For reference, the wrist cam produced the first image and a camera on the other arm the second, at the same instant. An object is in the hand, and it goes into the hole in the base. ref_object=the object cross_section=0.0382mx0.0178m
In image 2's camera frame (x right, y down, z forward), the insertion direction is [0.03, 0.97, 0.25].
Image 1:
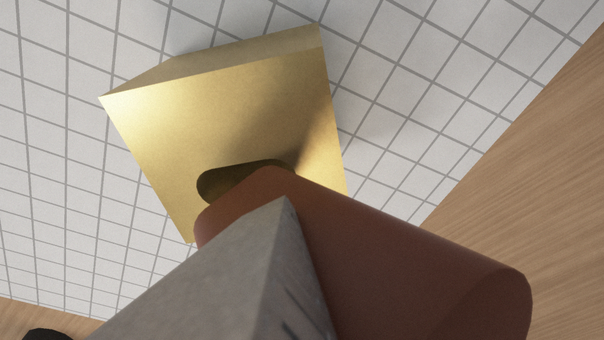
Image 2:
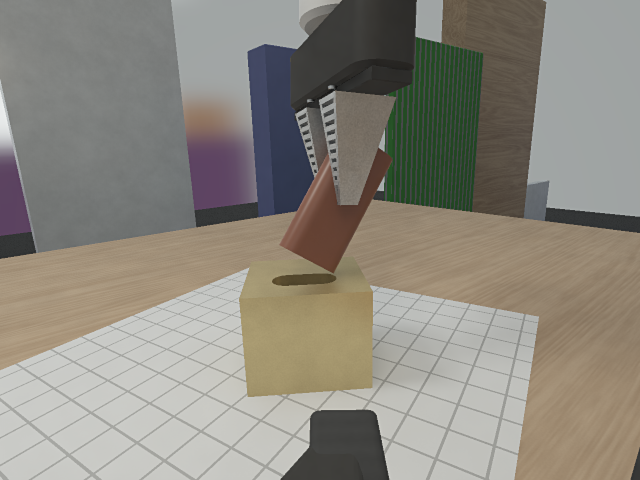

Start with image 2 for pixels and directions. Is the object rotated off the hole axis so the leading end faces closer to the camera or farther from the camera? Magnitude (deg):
17° closer

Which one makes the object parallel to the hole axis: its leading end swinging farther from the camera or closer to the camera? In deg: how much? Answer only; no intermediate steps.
17° farther

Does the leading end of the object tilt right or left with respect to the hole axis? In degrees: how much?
30° left

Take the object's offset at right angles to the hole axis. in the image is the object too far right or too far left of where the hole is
too far right

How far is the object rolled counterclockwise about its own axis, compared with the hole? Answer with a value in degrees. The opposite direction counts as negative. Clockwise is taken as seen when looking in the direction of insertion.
16

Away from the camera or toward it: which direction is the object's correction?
Away from the camera.

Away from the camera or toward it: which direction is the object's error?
Toward the camera.

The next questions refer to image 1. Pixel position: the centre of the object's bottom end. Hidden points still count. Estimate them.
[246, 208]

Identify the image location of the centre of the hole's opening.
[246, 184]

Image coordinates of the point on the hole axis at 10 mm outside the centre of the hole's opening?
[241, 201]

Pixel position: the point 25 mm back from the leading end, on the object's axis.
[270, 234]

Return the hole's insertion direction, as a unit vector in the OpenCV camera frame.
[0.02, -0.54, 0.84]

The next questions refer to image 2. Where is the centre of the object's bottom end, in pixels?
[306, 259]

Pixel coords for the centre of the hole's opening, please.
[304, 279]

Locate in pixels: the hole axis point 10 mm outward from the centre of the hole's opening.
[303, 263]

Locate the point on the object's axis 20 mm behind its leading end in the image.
[322, 229]

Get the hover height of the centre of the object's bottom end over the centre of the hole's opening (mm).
12.8

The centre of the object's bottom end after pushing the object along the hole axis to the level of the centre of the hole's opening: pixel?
[307, 279]

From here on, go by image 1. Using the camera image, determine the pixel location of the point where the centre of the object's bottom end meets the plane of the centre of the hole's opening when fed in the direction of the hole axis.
[252, 186]
